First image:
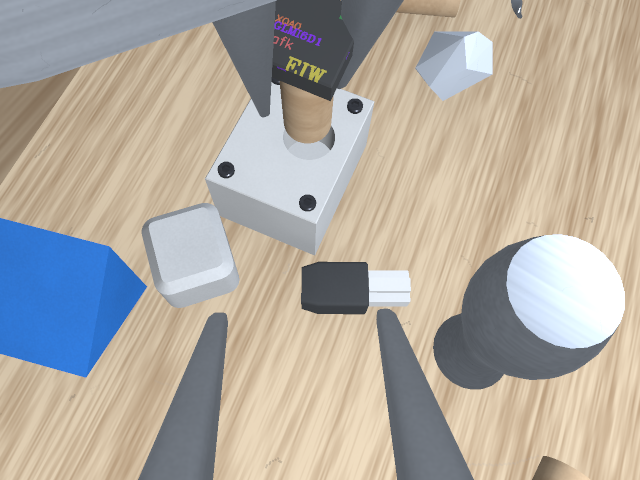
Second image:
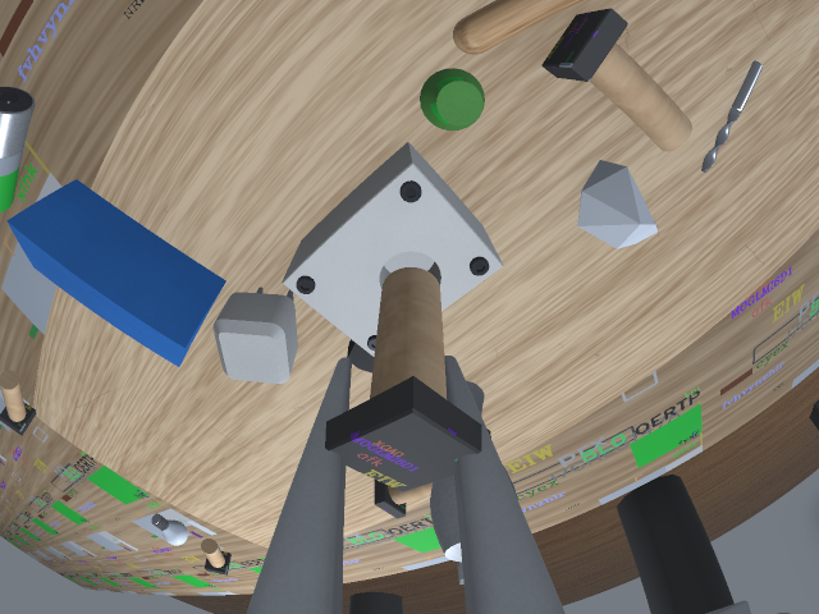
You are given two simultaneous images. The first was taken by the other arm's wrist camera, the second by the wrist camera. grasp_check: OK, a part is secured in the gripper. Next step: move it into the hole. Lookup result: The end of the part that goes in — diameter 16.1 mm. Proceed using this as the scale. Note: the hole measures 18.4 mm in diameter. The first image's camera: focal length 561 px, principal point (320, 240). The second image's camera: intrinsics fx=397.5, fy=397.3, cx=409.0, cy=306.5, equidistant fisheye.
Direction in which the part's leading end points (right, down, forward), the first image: [-0.02, 0.24, 0.97]
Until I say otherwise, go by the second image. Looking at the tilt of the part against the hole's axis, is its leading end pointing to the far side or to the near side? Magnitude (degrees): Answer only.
6° to the near side
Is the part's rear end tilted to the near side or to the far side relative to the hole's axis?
Far side
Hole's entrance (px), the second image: (410, 279)
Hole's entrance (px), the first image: (309, 136)
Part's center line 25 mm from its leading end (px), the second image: (409, 358)
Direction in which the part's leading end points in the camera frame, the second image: [0.02, -0.65, 0.76]
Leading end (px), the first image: (307, 121)
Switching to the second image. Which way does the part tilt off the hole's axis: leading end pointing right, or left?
Right
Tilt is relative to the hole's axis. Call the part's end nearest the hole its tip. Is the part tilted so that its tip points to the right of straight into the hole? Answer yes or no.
yes
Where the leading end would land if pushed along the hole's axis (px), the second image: (409, 276)
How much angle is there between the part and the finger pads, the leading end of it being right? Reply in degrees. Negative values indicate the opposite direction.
3
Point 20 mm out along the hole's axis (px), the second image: (413, 319)
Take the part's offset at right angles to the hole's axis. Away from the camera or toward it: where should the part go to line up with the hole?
Away from it
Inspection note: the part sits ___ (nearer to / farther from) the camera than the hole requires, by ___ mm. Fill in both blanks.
Nearer to, 1.1 mm
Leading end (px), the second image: (411, 291)
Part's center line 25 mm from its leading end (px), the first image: (307, 83)
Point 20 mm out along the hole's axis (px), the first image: (309, 103)
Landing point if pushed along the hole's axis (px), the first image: (307, 134)
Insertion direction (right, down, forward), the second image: [-0.04, -0.56, 0.83]
